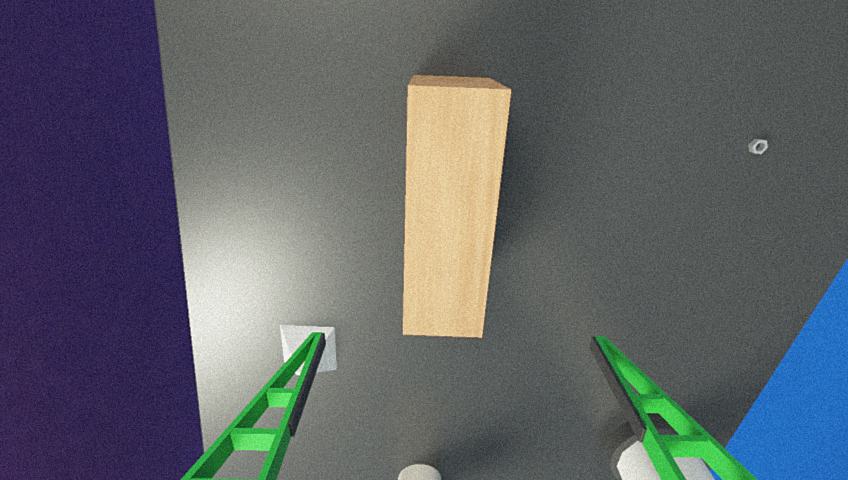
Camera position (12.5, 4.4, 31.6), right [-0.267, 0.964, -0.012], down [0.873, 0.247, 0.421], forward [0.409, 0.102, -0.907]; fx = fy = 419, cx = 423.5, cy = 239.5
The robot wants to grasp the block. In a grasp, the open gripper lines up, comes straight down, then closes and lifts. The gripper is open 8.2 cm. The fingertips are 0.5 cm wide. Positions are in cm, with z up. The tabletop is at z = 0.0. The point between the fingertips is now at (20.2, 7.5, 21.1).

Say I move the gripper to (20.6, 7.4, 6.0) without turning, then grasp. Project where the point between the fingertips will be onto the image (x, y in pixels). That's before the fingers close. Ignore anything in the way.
(440, 193)

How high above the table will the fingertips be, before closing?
6.0 cm

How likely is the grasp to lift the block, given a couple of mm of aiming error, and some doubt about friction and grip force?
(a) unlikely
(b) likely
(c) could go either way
b
